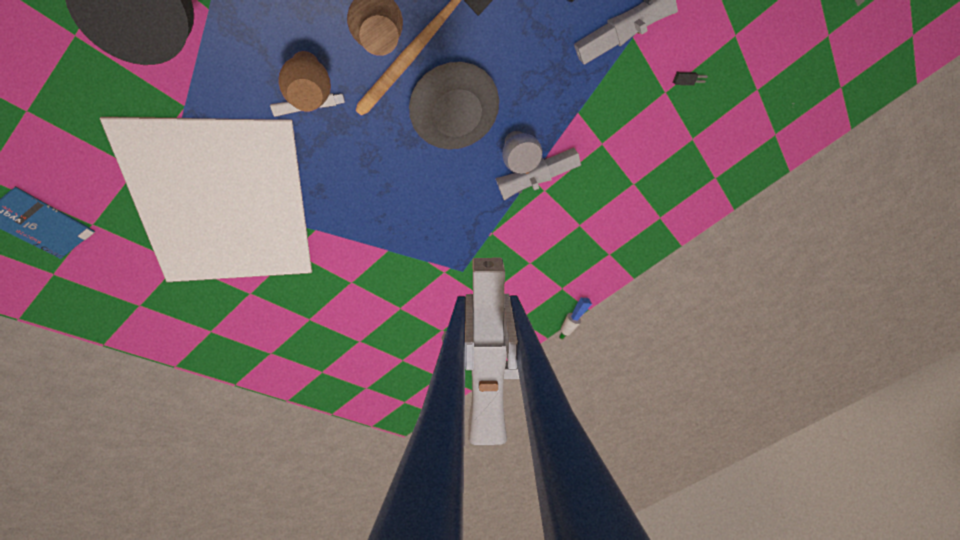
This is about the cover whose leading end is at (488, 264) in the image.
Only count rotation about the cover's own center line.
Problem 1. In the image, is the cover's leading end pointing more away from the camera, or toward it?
toward
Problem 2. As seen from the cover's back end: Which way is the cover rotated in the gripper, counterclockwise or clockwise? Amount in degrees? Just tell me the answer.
1° clockwise
